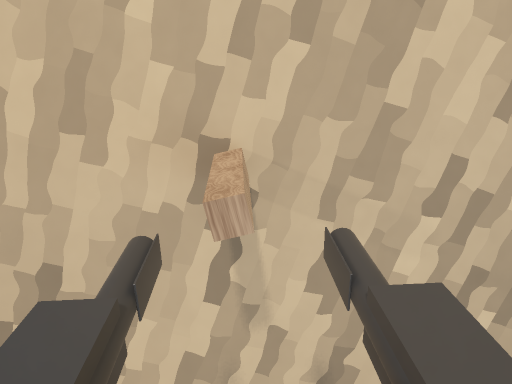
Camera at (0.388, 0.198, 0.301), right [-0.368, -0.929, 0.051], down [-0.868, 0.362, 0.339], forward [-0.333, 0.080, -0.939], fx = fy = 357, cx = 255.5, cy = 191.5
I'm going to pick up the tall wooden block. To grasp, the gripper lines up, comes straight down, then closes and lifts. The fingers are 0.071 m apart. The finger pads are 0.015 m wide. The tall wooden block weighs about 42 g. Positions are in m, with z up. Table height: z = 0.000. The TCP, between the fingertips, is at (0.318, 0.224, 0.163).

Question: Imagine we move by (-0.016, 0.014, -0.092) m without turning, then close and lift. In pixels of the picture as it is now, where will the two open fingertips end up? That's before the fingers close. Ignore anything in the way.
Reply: (178, 210) and (281, 206)

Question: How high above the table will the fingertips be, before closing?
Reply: 0.070 m

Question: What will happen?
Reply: It's held firmly, and lifts cleanly.

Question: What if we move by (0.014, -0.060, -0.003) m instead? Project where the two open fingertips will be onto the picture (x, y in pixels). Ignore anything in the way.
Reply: (278, 166) and (447, 160)

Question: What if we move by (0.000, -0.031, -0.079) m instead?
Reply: (229, 170) and (341, 167)
